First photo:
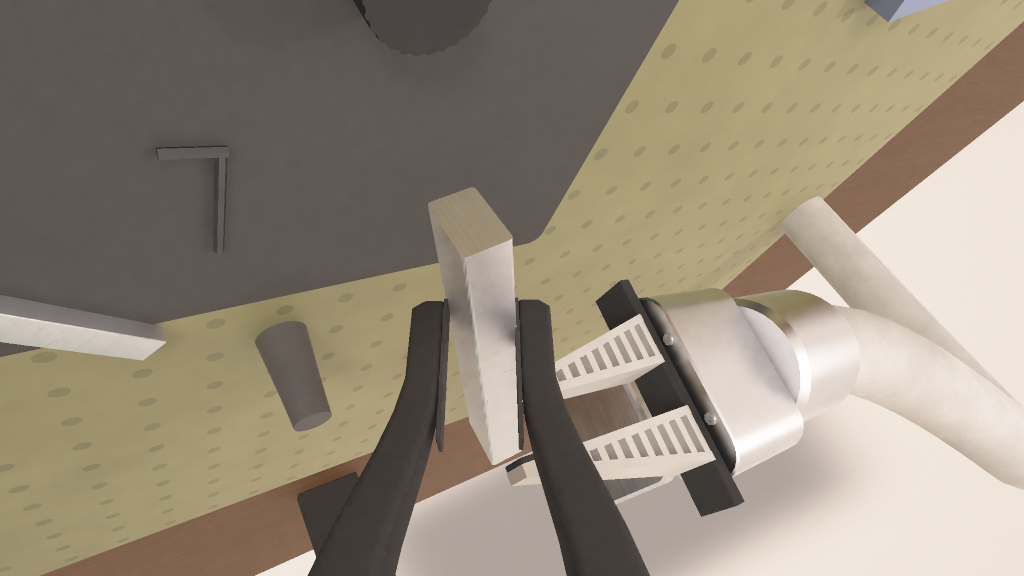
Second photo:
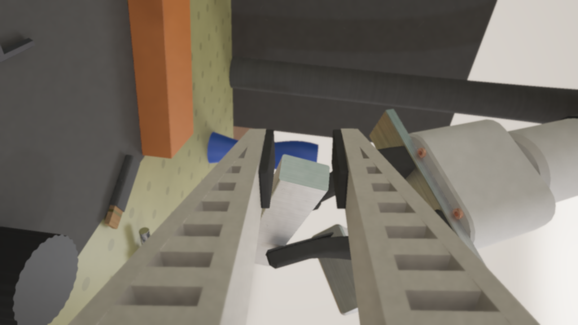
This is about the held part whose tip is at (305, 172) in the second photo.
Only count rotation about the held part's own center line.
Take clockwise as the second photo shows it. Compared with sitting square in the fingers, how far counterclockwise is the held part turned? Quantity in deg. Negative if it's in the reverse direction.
-27
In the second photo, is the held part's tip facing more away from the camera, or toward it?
Toward
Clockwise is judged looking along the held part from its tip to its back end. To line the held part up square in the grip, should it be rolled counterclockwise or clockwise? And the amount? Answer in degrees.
27 degrees counterclockwise
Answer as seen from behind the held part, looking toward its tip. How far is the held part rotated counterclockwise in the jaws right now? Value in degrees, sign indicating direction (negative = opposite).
27
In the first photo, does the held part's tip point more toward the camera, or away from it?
Away
